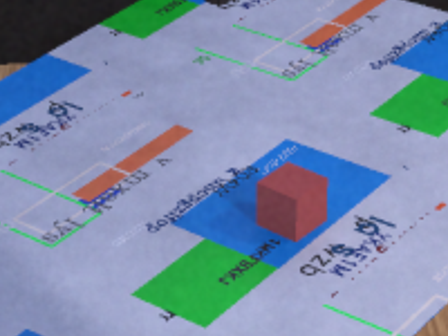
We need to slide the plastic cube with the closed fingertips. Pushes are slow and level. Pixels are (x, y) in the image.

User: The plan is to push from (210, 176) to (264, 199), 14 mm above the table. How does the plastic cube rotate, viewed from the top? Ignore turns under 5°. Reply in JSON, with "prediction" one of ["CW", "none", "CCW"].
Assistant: {"prediction": "CCW"}
